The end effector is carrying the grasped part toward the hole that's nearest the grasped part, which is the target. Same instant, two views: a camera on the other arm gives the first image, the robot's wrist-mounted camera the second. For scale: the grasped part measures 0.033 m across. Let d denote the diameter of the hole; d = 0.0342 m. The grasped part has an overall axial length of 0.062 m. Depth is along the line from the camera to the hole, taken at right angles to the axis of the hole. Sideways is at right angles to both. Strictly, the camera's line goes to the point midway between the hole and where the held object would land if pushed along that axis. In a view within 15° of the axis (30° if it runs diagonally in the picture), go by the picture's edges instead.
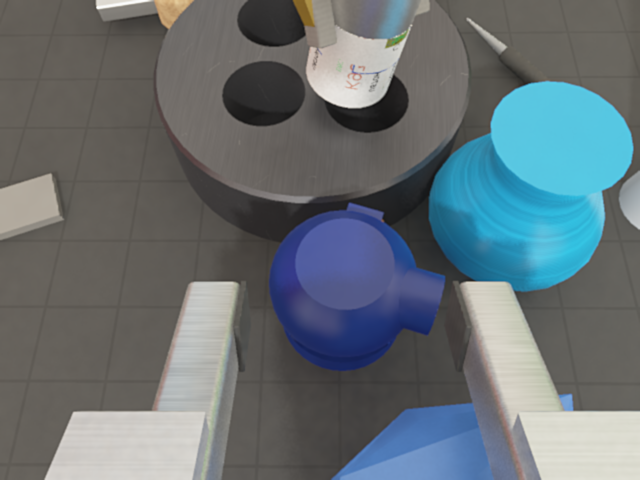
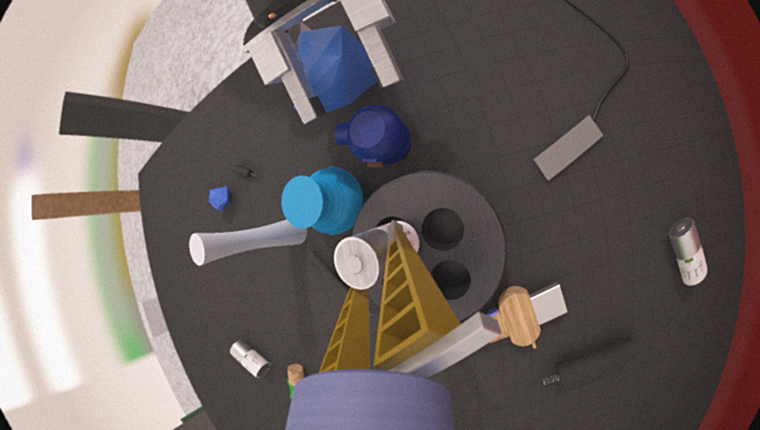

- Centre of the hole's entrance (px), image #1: [366, 98]
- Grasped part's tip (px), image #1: [347, 75]
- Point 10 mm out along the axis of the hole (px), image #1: [368, 81]
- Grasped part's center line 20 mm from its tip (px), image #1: [358, 35]
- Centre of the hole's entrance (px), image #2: [392, 236]
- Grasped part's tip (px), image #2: [399, 241]
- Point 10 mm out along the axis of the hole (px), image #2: [388, 238]
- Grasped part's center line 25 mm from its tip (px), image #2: [384, 249]
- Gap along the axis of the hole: 8.3 mm
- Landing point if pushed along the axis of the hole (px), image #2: [402, 240]
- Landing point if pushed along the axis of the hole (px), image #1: [346, 89]
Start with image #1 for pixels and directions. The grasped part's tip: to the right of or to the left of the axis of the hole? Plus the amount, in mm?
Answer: 8.2 mm left
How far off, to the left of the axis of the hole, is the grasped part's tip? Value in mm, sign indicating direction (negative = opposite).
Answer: 8.2
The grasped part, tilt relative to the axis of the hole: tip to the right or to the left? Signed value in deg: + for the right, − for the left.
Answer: -10
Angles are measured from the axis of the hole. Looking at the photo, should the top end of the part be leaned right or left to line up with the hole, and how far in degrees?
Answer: Left, 10°
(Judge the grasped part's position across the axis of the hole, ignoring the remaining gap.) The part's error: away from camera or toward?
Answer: Away from the camera.
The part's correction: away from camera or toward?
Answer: Toward the camera.
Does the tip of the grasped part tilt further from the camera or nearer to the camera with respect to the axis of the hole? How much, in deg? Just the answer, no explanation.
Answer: 3 degrees nearer
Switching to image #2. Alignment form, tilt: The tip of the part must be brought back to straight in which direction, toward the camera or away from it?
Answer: The tip must be brought back 10° away from the camera.
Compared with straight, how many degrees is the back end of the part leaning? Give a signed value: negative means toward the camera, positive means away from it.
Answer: +10°
